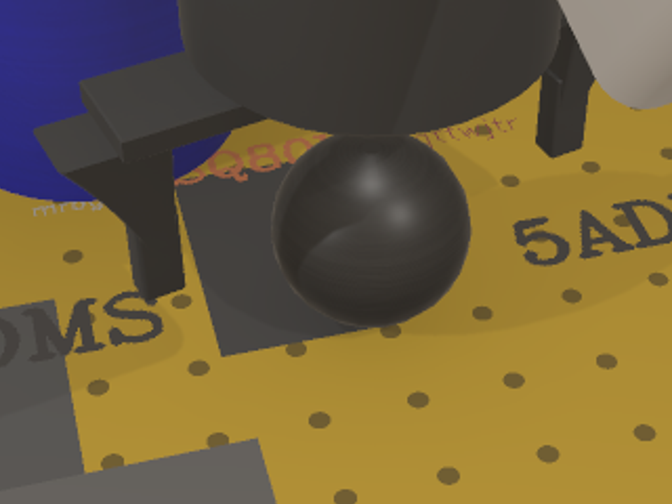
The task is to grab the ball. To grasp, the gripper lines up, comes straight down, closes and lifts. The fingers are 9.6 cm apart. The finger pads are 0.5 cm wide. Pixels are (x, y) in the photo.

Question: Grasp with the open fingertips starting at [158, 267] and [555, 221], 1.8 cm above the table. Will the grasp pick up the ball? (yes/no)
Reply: yes
